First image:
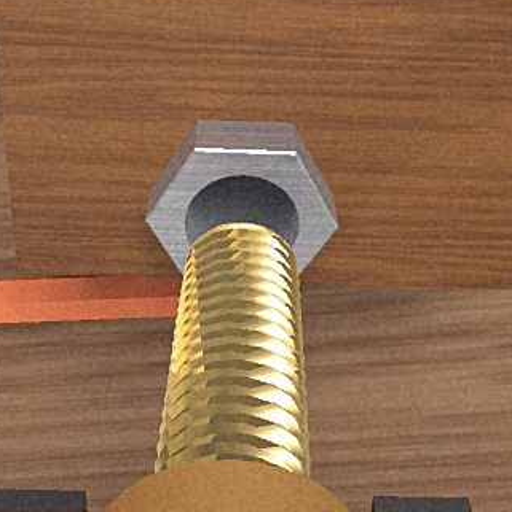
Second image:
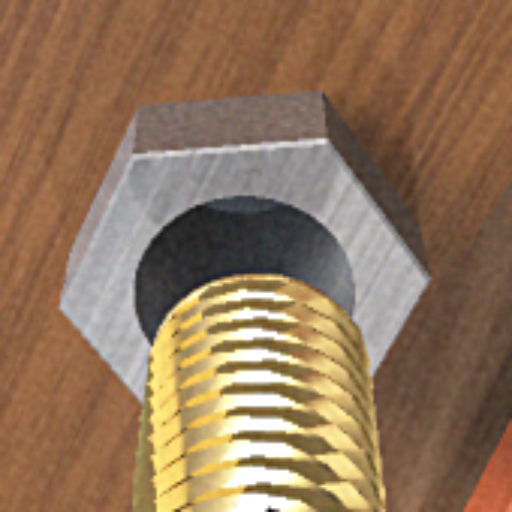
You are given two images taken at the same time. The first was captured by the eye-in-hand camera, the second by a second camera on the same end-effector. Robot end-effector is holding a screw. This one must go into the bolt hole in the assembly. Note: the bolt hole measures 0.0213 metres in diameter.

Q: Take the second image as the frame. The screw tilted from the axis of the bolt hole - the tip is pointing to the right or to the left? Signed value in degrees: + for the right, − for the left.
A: 0

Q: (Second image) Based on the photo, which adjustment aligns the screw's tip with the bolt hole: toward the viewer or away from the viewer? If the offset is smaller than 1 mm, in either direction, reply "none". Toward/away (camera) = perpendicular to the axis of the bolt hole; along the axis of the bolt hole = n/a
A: none

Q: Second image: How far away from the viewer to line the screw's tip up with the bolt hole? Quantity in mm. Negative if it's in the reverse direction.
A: -0.6

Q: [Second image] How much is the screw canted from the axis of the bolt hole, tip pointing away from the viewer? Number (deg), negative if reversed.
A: -1

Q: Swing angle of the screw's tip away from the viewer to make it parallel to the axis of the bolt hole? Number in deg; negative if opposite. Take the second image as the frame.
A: 1

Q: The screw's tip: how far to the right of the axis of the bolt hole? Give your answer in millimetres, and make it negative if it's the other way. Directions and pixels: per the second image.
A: 1.2

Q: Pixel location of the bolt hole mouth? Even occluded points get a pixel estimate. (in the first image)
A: (242,225)

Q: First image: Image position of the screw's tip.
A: (241,267)

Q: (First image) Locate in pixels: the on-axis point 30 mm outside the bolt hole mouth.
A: (240,331)

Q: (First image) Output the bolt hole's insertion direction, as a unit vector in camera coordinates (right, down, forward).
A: [0.00, -0.44, 0.90]

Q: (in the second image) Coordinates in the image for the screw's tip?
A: (258,364)

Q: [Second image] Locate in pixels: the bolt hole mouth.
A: (244,296)

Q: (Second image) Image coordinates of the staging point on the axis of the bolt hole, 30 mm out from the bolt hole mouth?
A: (245,482)

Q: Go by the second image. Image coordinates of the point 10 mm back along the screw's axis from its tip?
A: (258,429)

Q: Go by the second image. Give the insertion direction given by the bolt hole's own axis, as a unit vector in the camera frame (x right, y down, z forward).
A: [0.00, -0.44, 0.90]

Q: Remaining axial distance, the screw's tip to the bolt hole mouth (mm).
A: 11.5 mm

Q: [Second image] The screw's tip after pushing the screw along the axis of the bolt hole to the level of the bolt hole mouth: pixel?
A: (256,300)

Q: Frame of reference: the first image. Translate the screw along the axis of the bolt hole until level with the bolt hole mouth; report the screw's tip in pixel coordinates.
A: (241,231)
